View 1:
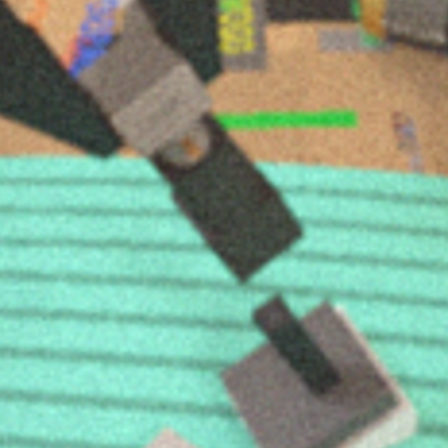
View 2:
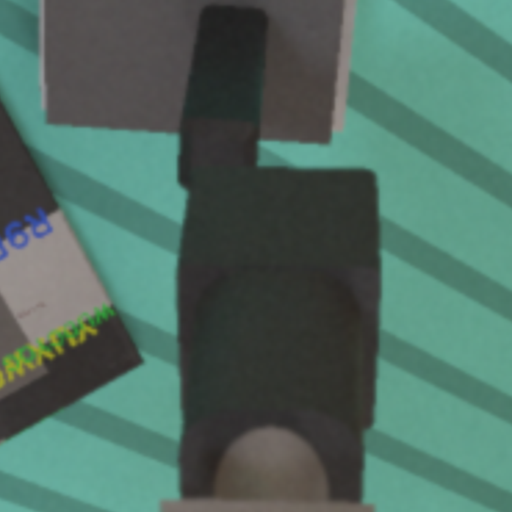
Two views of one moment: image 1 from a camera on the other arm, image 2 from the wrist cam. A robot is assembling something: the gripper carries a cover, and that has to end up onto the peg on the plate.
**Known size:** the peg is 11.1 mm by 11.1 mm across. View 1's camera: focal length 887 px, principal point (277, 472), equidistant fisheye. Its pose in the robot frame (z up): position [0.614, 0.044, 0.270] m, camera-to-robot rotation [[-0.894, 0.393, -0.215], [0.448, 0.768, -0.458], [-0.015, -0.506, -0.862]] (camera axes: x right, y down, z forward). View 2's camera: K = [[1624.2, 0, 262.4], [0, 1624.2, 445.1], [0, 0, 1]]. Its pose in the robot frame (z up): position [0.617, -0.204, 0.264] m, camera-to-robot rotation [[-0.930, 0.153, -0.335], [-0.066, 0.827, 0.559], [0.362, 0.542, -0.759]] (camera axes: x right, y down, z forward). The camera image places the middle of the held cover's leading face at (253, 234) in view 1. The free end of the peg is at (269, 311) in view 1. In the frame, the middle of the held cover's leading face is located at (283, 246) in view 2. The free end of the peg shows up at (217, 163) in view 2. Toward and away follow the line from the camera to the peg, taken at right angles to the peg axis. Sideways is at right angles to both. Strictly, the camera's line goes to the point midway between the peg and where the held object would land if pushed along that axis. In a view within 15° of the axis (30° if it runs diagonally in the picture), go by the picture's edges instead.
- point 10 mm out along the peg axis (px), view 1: (256, 295)
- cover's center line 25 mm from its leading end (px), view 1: (217, 186)
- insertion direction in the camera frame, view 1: [0.36, 0.31, 0.88]
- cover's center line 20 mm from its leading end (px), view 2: (278, 341)
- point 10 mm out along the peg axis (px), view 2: (213, 194)
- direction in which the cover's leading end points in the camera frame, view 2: [0.04, -0.63, 0.78]
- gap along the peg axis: 29.2 mm
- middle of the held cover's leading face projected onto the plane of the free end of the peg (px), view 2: (287, 149)
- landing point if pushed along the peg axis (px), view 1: (291, 287)

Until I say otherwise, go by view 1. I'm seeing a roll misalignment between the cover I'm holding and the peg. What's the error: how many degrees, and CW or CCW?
4° CCW

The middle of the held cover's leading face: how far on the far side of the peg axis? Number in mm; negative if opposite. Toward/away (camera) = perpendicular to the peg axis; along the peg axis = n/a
2.4

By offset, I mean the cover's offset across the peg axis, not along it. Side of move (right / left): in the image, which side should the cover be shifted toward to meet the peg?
Left

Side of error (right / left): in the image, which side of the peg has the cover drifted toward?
Right

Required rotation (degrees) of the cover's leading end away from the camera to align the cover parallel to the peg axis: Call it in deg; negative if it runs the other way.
-5

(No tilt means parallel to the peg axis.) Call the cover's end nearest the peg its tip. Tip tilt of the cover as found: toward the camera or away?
As found, the tip is tilted 5° away from the camera.
